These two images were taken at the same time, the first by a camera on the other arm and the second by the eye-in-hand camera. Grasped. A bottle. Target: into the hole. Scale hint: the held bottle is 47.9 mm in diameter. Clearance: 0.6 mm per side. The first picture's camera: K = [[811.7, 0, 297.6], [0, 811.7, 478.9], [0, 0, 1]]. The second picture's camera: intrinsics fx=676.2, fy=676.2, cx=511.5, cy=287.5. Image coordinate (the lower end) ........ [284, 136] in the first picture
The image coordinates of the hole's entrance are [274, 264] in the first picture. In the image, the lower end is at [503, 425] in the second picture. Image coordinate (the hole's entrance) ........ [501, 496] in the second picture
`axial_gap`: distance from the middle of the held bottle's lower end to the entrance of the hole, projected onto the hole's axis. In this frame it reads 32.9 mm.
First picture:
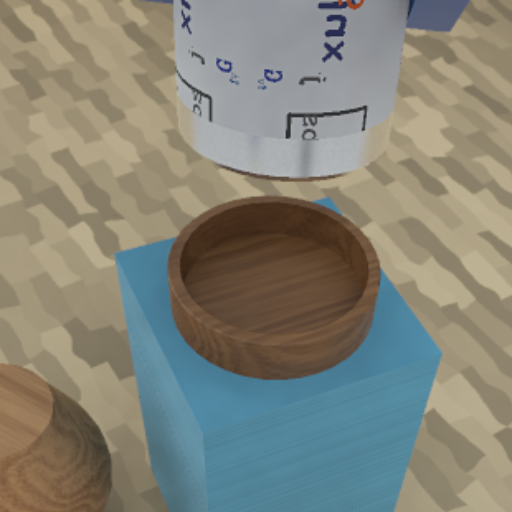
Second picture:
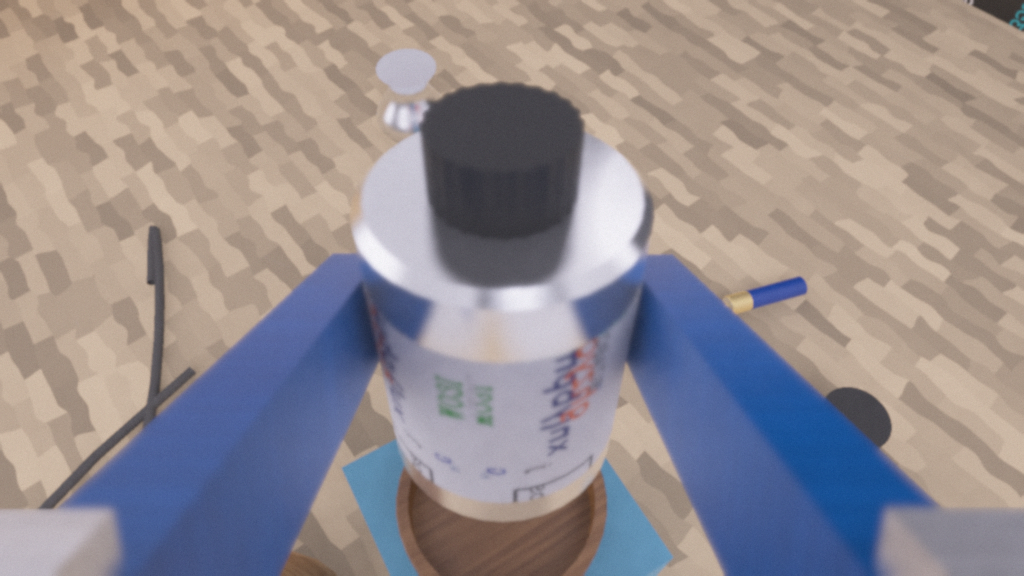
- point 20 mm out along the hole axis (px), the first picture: [277, 200]
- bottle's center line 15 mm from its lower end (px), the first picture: [287, 67]
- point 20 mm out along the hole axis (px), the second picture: [501, 471]
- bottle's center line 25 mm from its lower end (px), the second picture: [503, 355]
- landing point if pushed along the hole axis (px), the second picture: [503, 472]
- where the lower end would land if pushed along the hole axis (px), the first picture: [278, 247]

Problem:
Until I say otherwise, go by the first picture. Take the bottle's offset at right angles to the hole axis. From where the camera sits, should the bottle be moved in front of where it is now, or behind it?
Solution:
in front

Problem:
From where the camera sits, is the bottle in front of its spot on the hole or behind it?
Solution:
behind

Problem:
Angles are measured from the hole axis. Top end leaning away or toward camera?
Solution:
away

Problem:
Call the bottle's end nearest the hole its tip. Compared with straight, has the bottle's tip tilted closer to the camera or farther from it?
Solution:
Closer to the camera.
